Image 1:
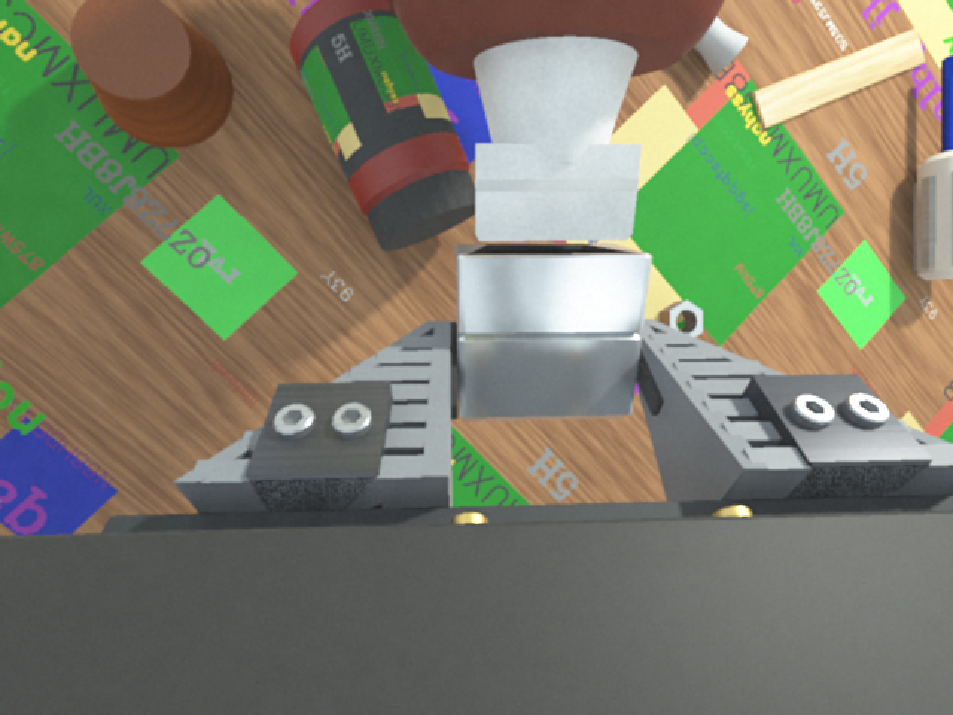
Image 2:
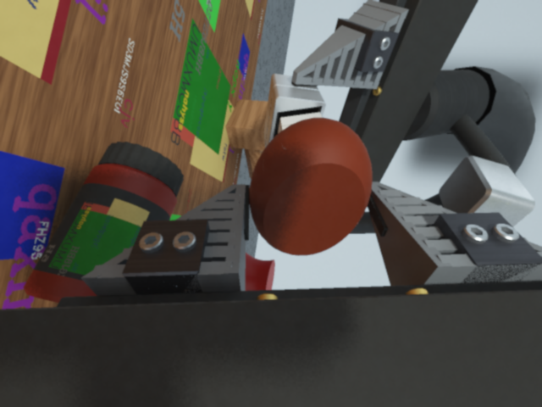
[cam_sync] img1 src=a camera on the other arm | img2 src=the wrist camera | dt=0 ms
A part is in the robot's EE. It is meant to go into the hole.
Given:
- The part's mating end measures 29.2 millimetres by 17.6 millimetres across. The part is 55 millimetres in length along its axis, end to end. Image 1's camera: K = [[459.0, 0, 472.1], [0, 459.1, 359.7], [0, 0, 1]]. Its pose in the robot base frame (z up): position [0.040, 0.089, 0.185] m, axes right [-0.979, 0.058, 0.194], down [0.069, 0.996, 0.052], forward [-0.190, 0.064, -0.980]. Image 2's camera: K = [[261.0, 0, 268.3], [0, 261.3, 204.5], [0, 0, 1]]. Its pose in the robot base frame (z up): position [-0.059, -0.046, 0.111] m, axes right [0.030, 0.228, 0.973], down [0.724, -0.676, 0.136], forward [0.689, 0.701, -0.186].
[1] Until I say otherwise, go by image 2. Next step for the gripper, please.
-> It's lined up and straight, so push it straight in.
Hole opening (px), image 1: (544, 248)
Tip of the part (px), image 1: (545, 237)
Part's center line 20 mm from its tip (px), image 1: (550, 128)
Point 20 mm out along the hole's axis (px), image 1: (549, 141)
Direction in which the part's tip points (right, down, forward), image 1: [0.00, 0.95, 0.33]
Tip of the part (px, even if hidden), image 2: (294, 137)
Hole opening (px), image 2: (293, 135)
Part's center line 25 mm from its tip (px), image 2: (301, 166)
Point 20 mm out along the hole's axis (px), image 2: (299, 157)
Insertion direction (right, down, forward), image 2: [-0.05, -0.69, 0.72]
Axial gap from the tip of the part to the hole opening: 2.2 mm
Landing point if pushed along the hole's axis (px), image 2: (293, 135)
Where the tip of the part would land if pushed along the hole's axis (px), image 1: (544, 248)
